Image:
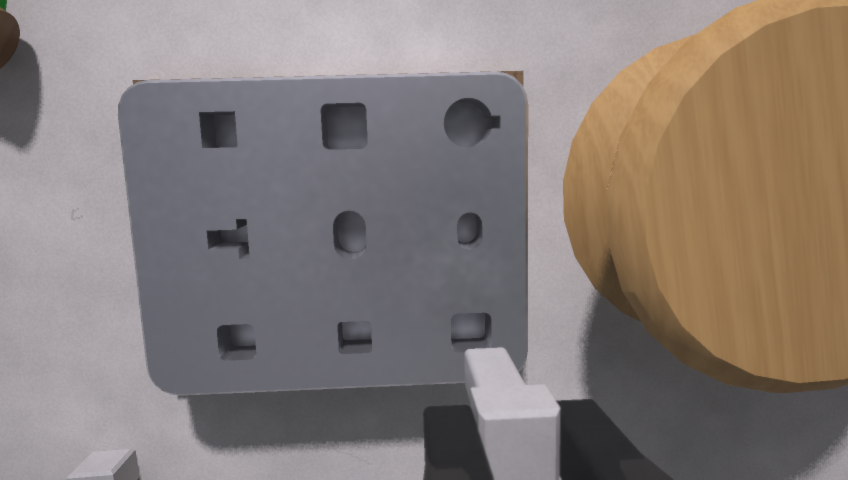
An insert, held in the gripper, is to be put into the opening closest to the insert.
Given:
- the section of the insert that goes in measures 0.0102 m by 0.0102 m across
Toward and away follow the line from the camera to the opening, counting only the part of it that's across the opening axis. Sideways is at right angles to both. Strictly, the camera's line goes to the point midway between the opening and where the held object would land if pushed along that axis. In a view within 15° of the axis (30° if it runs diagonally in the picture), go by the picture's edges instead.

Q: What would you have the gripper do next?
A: It's lined up and straight, so guide it straight in.

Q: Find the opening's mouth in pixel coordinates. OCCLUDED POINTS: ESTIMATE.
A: (471, 332)

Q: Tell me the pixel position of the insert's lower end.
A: (485, 367)

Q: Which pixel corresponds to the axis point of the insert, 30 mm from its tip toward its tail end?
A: (512, 431)

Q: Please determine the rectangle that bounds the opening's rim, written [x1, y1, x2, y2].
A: [450, 312, 491, 352]

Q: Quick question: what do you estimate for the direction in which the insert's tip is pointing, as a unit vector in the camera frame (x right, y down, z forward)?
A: [-0.05, -0.15, 0.99]

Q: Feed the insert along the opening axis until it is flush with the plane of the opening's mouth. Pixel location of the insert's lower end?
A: (471, 332)

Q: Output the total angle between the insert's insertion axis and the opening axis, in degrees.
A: 0 degrees
